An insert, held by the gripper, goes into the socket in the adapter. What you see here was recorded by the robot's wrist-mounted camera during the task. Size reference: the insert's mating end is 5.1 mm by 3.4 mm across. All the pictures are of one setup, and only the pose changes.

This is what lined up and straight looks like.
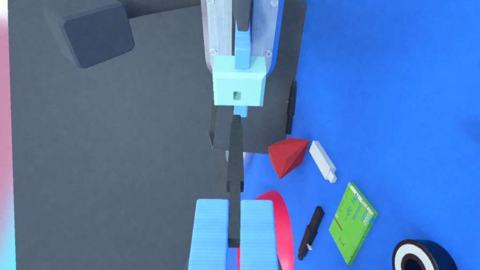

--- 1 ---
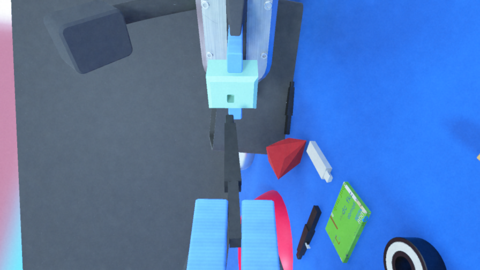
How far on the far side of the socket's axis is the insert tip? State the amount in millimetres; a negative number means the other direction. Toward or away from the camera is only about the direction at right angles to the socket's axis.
-3
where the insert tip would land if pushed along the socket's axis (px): [230, 93]
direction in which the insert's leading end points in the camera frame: [-0.06, -0.73, 0.68]

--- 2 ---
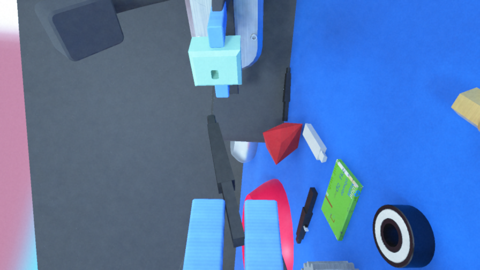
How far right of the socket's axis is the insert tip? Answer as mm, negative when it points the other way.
1
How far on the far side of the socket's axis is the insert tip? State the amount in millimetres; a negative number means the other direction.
4
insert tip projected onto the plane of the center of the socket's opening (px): [215, 81]
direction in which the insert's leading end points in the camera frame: [-0.23, -0.73, 0.65]

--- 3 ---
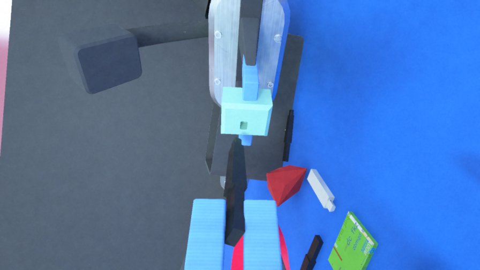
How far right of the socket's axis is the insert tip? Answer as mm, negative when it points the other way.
-4
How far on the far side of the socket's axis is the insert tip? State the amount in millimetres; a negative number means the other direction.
0
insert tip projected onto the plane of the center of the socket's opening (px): [236, 126]
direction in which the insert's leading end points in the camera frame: [0.00, -0.49, 0.87]

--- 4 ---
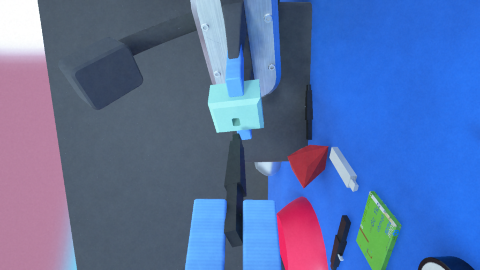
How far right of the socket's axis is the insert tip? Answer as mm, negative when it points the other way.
1
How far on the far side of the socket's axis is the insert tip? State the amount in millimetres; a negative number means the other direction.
1
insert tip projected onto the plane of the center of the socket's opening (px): [237, 124]
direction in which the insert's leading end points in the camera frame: [0.01, -0.54, 0.84]

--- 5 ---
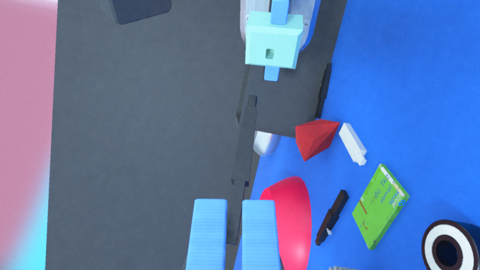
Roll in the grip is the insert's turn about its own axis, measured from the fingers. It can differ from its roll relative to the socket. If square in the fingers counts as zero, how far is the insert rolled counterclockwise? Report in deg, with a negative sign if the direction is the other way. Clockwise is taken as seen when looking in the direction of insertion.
3
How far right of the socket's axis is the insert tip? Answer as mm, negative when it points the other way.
-4
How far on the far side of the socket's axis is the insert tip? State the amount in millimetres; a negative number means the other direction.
3
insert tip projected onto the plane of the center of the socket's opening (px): [259, 58]
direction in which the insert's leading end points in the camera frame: [0.15, -0.90, 0.41]

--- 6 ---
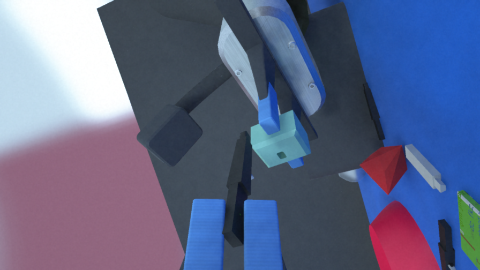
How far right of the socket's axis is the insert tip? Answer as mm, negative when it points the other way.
-17
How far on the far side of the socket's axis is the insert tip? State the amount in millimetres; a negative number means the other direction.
-18
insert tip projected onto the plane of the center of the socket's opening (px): [245, 131]
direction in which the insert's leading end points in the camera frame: [0.09, -0.56, 0.82]

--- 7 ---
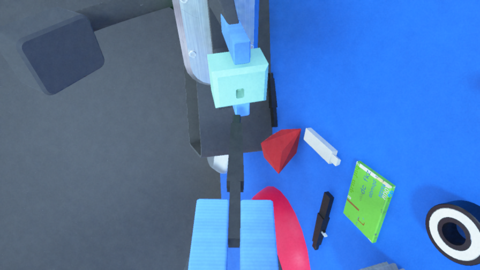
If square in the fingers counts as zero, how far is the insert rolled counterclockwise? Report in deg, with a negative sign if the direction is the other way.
0
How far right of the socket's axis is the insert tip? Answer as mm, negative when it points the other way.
-5
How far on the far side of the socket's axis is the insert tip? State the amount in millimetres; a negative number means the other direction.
6
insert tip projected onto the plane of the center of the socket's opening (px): [232, 106]
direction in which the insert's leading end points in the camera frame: [0.01, -0.73, 0.68]
